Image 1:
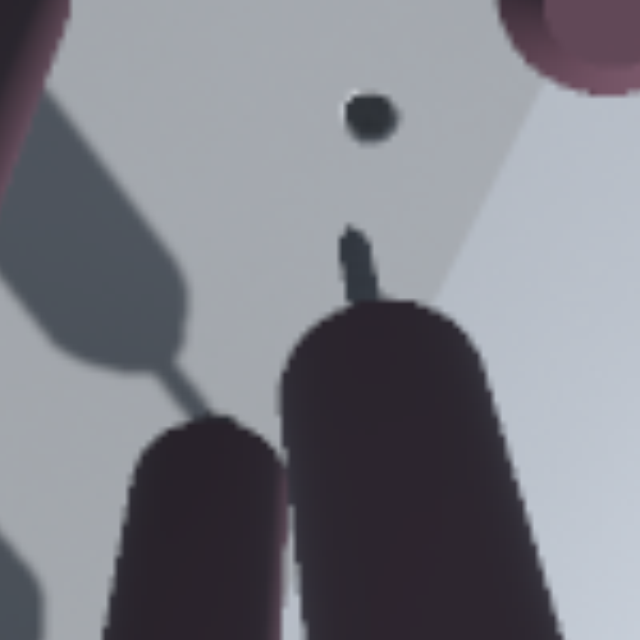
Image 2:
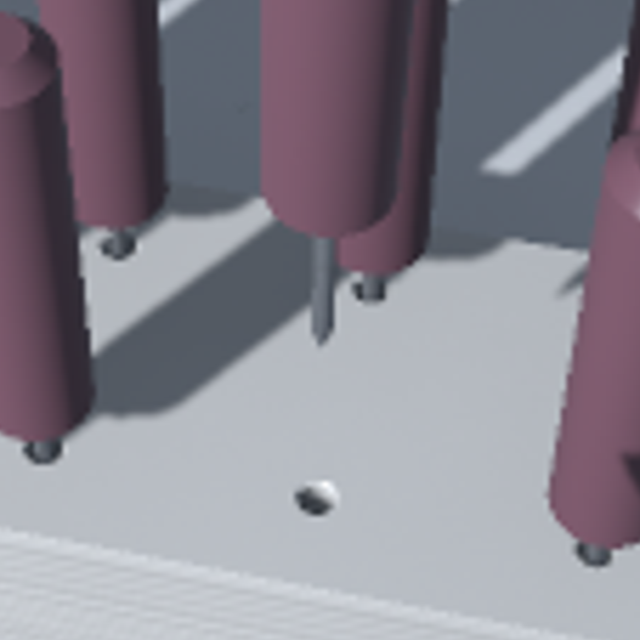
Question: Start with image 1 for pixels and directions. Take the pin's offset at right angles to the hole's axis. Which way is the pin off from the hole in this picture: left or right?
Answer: left

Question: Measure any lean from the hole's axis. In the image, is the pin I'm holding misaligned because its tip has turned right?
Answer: No
